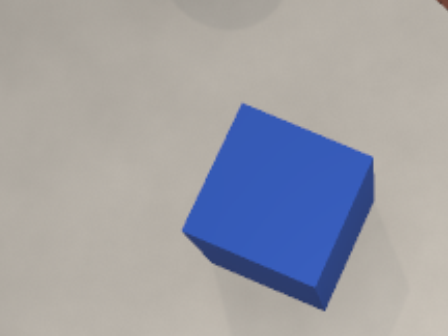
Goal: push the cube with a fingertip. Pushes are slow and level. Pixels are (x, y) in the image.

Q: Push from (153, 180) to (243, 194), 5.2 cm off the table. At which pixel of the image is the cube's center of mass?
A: (286, 214)

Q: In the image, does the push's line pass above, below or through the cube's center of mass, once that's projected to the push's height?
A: Through it

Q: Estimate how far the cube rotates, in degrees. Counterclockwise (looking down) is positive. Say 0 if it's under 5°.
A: 0
